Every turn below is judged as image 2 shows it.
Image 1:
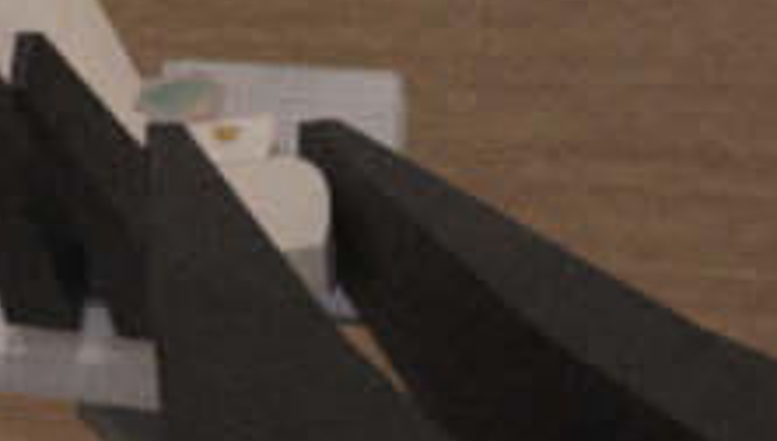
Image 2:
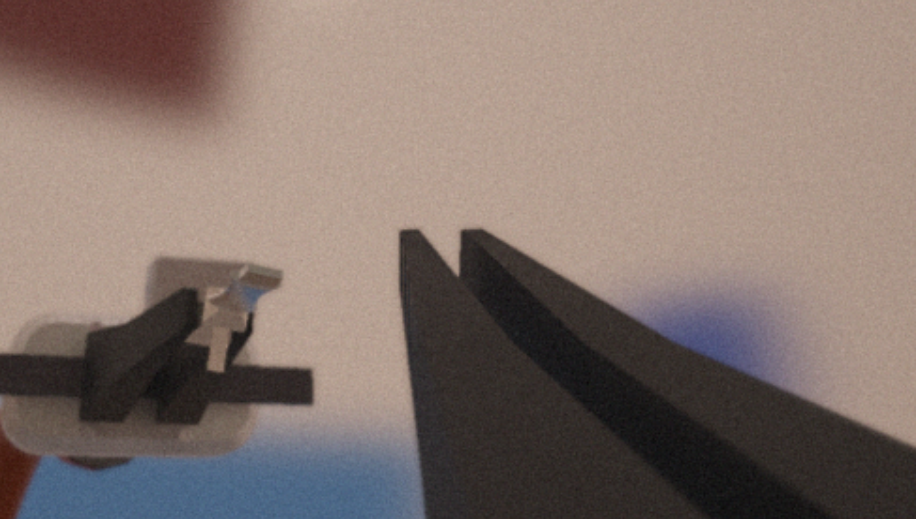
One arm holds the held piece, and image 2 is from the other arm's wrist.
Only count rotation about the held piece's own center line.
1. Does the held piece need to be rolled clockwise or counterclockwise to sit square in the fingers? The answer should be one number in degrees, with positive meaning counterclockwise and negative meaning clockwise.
8
